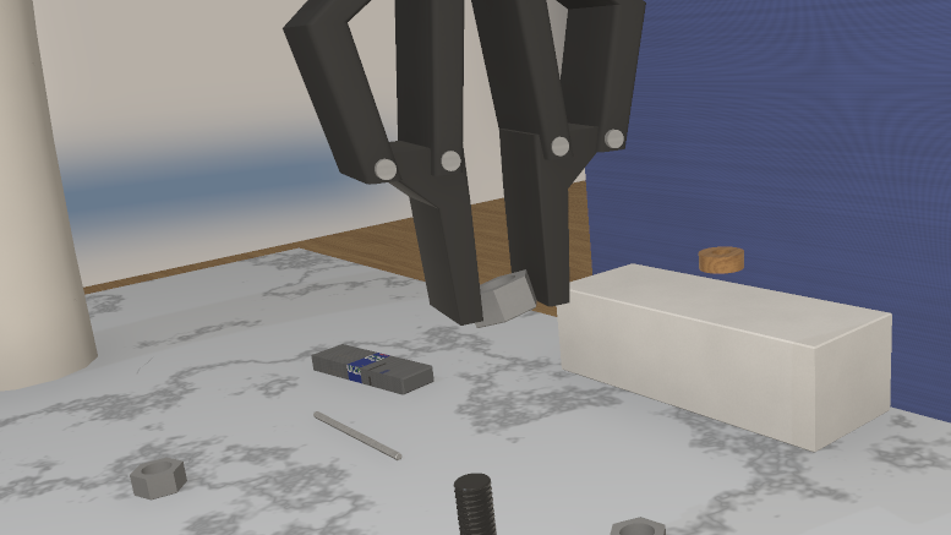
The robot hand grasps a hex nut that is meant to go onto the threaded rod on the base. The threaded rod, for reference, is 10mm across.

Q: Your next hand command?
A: Tilt the hex nut's rear end 15 degrees right and 6 degrees toward the camera, pivoting on its lower end. Shift the hex nut 14 mm left and 6 mm toward the camera. Then guide it straight on.
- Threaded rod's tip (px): [472, 480]
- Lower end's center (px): [507, 314]
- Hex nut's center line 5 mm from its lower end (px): [500, 296]
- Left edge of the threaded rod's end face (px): [453, 483]
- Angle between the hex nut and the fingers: 16 degrees
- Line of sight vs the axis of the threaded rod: 64 degrees
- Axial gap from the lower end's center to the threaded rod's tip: 43 mm
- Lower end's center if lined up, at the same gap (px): [454, 326]
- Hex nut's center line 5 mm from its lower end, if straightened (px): [505, 295]
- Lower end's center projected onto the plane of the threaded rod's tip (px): [522, 464]
